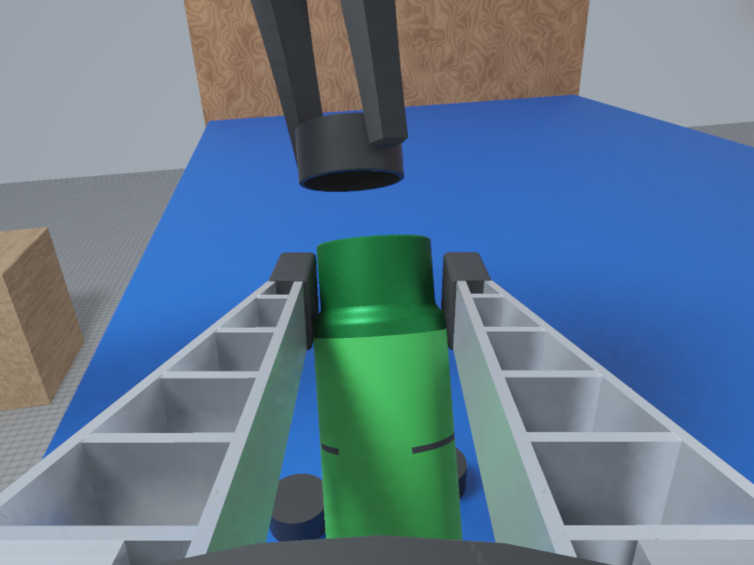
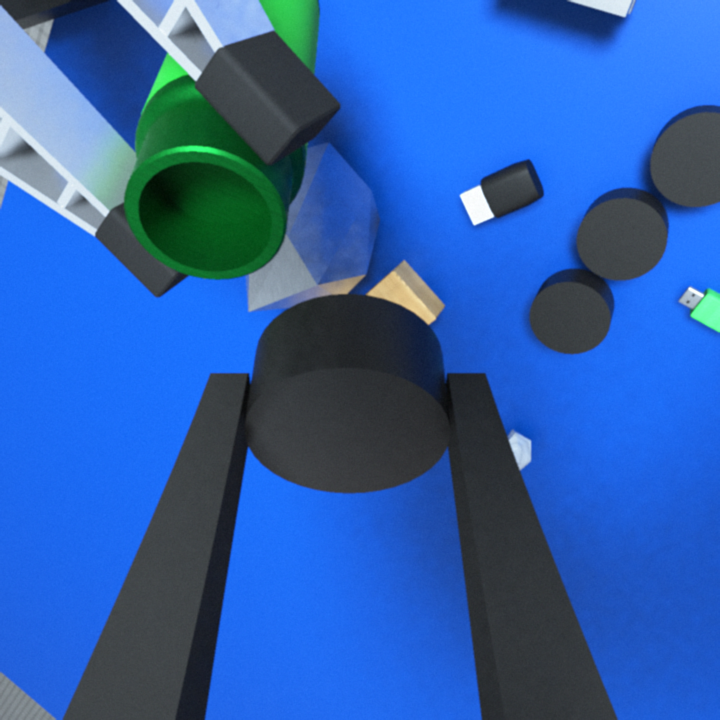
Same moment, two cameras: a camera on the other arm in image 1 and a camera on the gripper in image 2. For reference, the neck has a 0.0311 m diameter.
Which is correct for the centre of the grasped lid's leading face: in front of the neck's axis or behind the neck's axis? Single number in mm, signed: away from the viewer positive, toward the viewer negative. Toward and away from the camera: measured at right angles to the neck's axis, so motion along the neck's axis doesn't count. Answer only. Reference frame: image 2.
+9.8
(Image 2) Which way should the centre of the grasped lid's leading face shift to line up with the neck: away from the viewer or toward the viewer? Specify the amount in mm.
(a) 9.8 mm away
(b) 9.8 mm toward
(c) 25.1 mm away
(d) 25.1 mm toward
b
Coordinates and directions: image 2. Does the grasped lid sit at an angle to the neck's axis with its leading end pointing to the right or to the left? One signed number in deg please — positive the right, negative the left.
+0.5
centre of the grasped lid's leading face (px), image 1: (351, 181)
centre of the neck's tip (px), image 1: (373, 242)
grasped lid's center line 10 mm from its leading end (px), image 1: (349, 151)
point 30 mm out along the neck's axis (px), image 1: (365, 133)
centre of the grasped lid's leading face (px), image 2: (349, 363)
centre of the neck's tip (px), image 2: (205, 220)
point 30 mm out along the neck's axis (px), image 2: (178, 329)
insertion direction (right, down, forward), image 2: [0.00, -0.73, 0.68]
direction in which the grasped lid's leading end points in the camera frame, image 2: [0.01, -0.73, 0.69]
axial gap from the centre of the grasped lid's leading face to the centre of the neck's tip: 23.7 mm
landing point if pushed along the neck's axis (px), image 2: (350, 279)
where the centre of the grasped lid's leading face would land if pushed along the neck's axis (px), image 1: (356, 253)
